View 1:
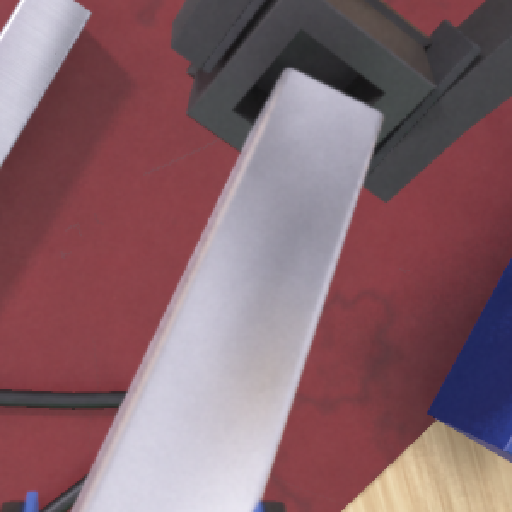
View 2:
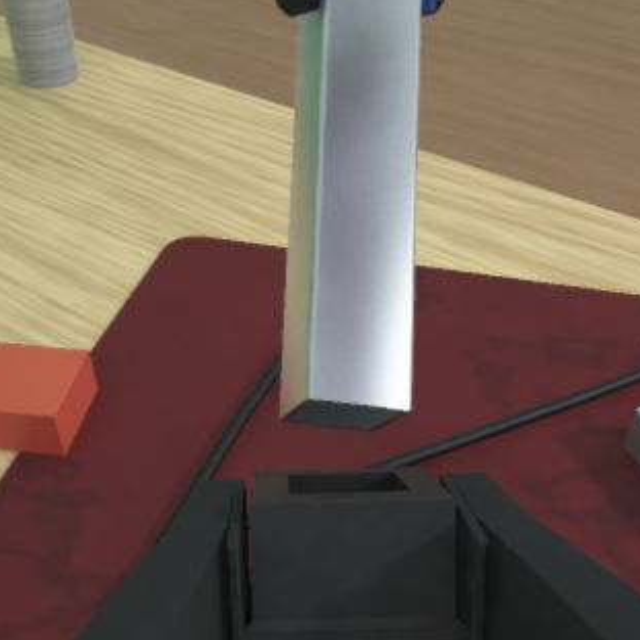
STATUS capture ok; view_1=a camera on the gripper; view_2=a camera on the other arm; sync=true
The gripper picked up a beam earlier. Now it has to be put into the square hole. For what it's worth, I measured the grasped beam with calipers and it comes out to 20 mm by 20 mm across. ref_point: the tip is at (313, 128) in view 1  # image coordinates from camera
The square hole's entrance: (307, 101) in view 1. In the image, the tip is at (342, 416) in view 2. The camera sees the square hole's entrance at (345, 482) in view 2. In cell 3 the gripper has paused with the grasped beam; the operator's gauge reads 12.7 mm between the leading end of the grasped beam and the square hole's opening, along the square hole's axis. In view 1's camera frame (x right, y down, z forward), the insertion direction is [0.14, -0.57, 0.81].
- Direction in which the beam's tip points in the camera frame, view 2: [-0.05, 0.99, -0.16]
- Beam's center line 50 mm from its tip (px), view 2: (352, 167)
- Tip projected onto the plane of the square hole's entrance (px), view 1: (311, 99)

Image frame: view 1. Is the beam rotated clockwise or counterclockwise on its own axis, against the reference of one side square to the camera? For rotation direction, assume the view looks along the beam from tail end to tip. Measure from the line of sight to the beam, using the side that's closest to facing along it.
Clockwise
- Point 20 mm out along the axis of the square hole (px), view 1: (309, 148)
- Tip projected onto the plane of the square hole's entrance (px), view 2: (343, 483)
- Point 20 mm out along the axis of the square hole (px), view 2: (343, 376)
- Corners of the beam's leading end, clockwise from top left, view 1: (286, 65), (386, 115), (337, 184), (246, 139)

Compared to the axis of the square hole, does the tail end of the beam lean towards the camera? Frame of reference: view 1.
No

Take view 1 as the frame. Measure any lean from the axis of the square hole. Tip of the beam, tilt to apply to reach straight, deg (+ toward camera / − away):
-11°

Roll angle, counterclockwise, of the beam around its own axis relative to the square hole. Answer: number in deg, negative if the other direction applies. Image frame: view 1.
15

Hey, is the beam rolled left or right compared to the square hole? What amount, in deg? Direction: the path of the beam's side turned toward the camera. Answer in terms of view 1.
Left, 15 deg
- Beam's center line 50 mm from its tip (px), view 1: (232, 328)

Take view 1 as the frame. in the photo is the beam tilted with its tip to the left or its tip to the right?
right

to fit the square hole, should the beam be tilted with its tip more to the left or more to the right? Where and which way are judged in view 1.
left
